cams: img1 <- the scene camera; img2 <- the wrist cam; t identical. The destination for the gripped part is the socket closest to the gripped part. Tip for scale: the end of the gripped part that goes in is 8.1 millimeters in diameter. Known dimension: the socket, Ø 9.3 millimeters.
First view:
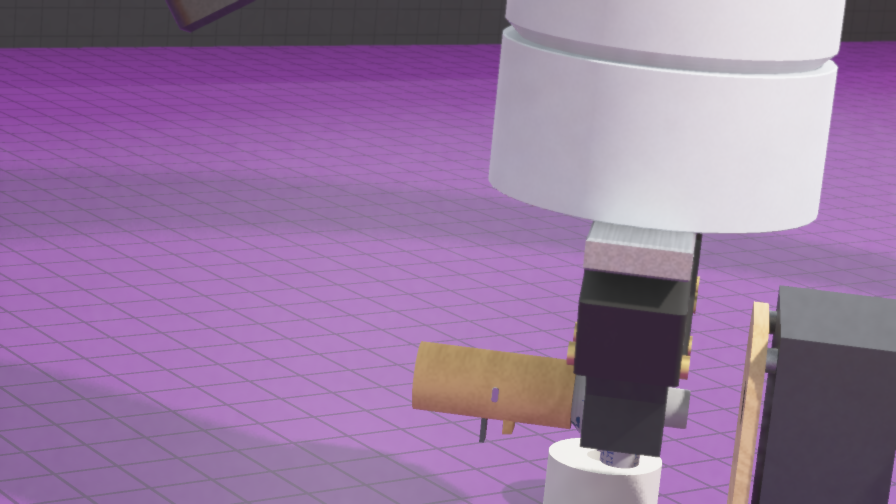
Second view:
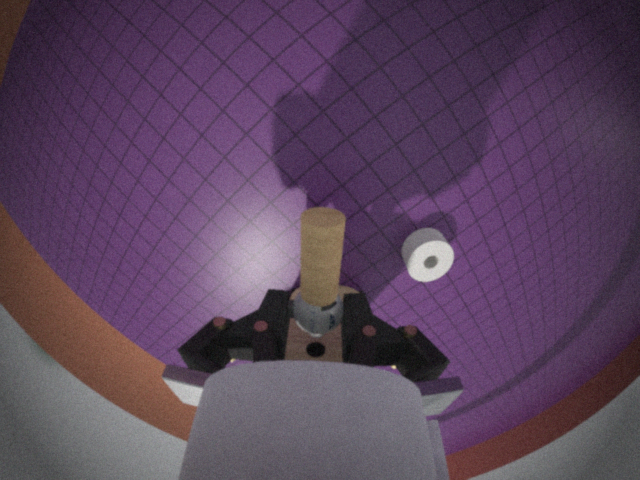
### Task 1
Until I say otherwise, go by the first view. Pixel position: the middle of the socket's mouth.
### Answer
(743, 403)
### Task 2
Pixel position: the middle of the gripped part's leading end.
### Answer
(688, 409)
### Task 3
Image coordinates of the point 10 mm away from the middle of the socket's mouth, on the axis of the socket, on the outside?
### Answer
(694, 397)
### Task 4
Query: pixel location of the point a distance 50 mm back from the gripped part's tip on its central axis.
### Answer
(447, 378)
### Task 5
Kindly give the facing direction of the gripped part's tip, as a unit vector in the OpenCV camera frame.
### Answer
[0.99, 0.12, -0.11]
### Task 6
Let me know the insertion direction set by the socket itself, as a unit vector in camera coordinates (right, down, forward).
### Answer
[0.99, 0.12, -0.11]
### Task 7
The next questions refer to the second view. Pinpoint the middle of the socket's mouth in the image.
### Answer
(315, 349)
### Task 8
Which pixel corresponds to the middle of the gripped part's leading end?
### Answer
(316, 331)
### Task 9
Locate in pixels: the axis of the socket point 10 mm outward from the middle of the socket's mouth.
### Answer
(316, 337)
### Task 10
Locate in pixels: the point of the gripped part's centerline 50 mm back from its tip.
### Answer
(322, 233)
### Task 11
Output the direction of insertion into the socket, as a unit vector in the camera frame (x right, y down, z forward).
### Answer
[-0.04, 0.85, 0.52]
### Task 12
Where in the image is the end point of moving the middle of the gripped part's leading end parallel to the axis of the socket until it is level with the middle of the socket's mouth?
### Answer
(316, 344)
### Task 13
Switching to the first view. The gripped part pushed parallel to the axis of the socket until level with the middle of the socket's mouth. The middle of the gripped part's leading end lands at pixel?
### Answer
(741, 416)
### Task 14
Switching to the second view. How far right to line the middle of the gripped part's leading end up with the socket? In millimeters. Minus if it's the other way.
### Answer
0.0
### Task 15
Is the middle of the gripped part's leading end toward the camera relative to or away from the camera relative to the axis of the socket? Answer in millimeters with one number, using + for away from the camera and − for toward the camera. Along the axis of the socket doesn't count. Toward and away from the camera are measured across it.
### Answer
2.8
